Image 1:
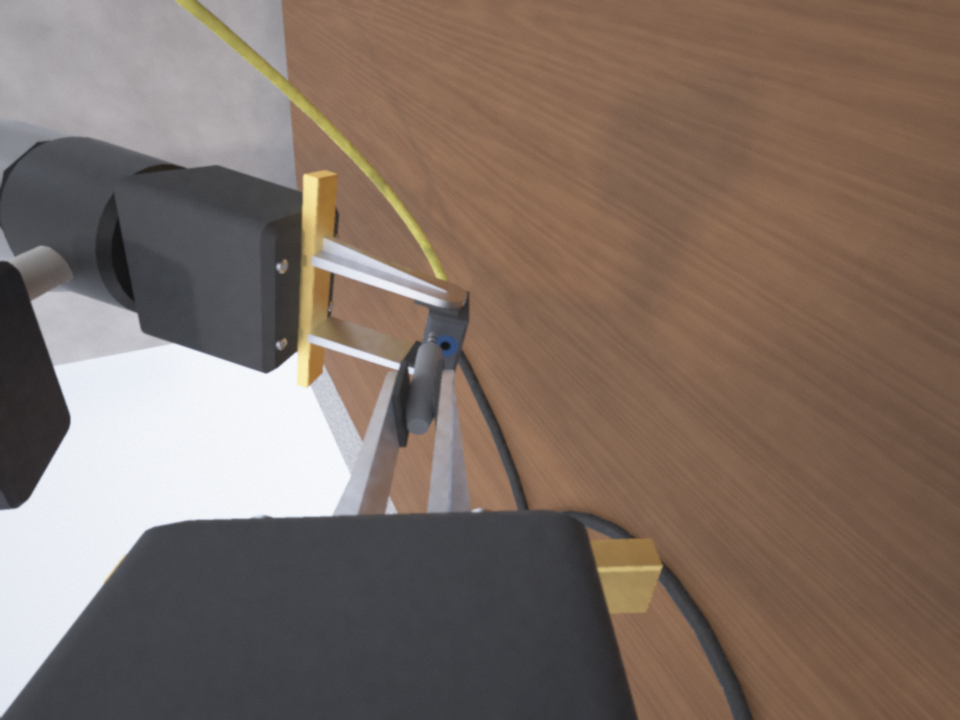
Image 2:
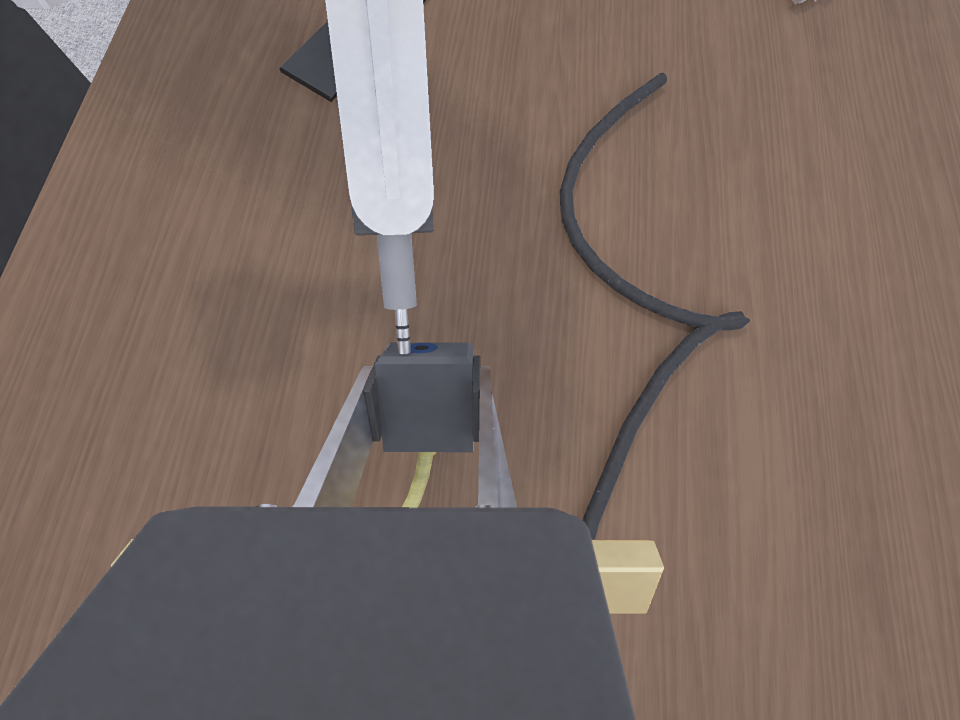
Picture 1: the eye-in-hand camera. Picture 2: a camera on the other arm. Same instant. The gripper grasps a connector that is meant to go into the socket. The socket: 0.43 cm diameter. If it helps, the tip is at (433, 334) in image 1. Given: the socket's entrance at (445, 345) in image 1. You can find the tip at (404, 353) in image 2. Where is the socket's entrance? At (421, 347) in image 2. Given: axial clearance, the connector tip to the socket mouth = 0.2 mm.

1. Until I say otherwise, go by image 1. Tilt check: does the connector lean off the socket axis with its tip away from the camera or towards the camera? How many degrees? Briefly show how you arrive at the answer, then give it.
If it were straight, the connector would be seen about 30° from end-on
It's seen about 29° from end-on
Its tail end leans 30 - 29 = 1° towards the camera, so its tip points away from the camera
=> Away, 1°

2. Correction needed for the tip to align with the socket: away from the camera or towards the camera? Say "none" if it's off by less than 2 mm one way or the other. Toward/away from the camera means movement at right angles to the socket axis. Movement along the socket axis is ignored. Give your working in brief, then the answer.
Image 1: tip at (433, 334), socket at (445, 345)
Image 2: tip at (404, 353), socket at (421, 347)
Let g be the gap along the axis, d the offset away from image 1's camera, and s the offset to the right in image 1
s ≈ -5.2 mm
In image 1 it looks -3.8 mm out along the axis: 0.52 g + 0.85 d + 0.03 s = -3.8
In image 2 it looks -1.4 mm out along the axis: 0.95 g - 0.02 d + 0.32 s = -1.4
Solving: g = 0.2 mm, d = -4.4 mm
=> Away

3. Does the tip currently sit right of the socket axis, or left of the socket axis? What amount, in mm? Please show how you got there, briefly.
Tip at (433, 334), socket at (445, 345)
Gap along the axis ≈ 0.2 mm
Pushed straight in, it lands at (433, 334)
Its miss has a component of 13.4 px left
Scale that way ≈ 2.57 px/mm
Offset = 13.4 / 2.57 = 5.2 mm
=> Left, 5.2 mm

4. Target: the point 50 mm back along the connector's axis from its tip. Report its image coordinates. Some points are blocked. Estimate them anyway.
(419, 419)

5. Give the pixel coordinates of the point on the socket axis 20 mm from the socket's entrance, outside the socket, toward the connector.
(442, 375)

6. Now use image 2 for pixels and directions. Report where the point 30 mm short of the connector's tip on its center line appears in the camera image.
(395, 245)

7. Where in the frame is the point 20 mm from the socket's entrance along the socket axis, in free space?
(417, 281)

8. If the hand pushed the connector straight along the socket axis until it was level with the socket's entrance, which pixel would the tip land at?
(404, 354)

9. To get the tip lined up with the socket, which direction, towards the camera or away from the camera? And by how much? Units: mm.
Away, 4.8 mm

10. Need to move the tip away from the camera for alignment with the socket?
Yes
